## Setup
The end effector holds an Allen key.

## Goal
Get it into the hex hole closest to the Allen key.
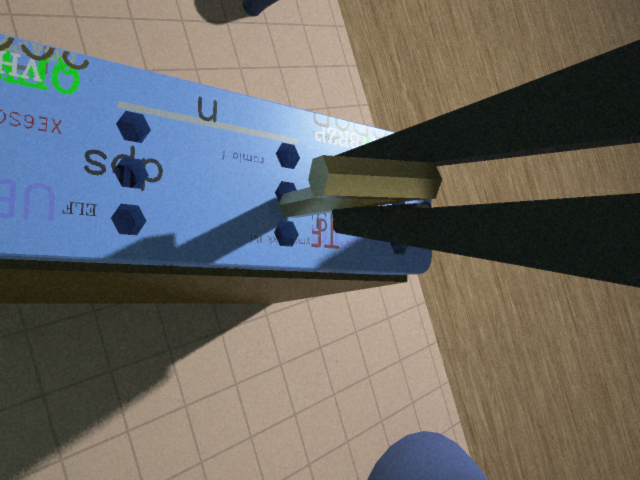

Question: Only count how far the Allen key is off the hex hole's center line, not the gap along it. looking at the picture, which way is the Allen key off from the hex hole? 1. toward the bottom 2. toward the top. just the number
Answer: 1
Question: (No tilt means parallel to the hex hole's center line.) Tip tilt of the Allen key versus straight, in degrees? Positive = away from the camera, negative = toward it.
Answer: +8°
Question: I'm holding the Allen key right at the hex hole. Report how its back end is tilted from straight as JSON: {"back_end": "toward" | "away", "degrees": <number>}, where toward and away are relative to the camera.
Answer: {"back_end": "toward", "degrees": 8}
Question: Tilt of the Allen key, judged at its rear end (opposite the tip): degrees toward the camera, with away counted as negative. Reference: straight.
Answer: 8°
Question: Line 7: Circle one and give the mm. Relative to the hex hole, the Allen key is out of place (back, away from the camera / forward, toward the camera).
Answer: Forward, toward the camera, 1.4 mm
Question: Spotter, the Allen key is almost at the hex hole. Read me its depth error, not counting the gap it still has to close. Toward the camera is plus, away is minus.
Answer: +1.4 mm
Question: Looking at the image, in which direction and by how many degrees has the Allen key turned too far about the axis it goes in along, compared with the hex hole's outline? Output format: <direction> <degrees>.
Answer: counterclockwise 4
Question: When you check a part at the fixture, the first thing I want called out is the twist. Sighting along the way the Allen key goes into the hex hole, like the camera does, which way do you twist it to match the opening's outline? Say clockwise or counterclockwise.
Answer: clockwise
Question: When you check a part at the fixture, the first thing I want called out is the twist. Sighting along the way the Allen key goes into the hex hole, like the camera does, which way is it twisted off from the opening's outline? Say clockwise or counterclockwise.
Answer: counterclockwise
